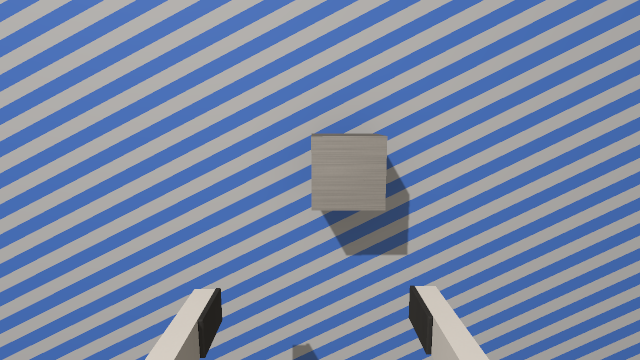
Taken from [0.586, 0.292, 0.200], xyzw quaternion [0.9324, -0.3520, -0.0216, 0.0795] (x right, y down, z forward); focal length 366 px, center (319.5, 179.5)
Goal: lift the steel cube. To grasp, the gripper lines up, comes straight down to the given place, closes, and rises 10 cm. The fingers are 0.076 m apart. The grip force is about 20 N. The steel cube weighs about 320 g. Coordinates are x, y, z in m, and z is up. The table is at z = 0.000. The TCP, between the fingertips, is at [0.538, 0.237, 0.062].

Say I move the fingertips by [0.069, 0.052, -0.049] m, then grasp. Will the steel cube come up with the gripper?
No.

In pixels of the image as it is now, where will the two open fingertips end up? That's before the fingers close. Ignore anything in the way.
[274, 97] and [425, 96]
